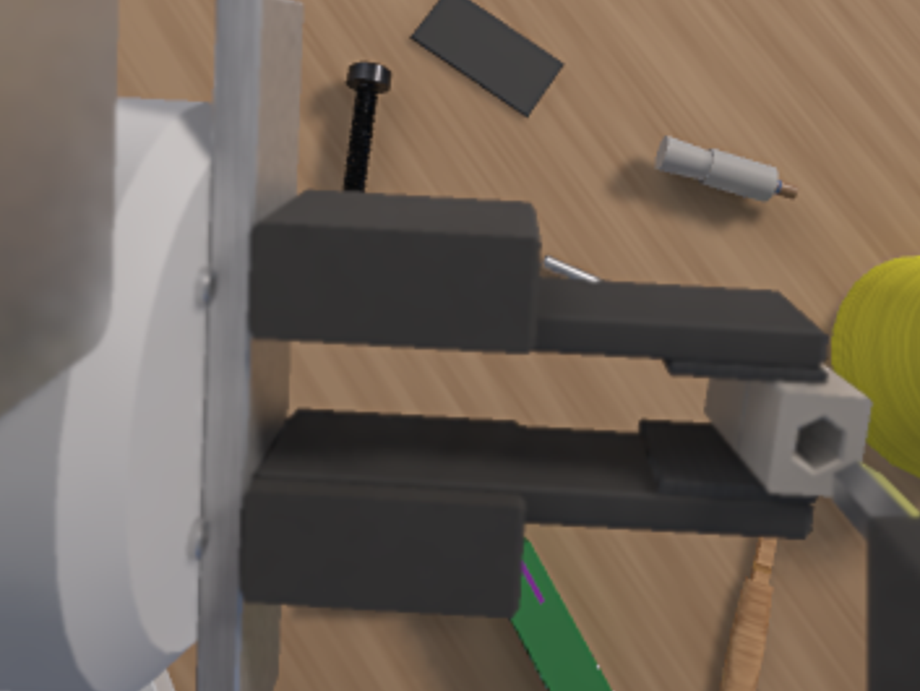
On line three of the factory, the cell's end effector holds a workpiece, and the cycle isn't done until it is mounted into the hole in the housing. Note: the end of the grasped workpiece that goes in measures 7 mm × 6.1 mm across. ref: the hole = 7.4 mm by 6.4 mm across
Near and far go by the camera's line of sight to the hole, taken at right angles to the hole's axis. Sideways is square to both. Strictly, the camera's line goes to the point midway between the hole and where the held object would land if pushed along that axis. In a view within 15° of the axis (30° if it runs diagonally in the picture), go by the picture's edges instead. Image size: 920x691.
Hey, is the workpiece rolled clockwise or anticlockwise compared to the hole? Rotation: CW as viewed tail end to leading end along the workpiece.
anticlockwise
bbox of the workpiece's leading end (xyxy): [834, 464, 875, 507]
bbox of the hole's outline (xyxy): [795, 419, 843, 470]
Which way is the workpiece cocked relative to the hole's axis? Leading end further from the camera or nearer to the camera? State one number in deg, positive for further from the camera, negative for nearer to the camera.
9
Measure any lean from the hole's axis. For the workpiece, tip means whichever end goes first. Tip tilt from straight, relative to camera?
9° away from the camera.
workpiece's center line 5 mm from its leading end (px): (871, 503)
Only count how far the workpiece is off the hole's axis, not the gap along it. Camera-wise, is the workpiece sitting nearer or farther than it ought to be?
farther
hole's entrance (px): (819, 445)
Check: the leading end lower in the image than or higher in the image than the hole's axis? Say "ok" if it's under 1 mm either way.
ok
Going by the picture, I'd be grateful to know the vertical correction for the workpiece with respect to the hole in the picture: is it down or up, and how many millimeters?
Up, 0.6 mm
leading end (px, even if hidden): (855, 485)
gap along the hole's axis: 4.0 mm
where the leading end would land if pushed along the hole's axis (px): (839, 470)
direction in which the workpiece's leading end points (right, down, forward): [0.00, -0.02, 1.00]
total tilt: 9 degrees
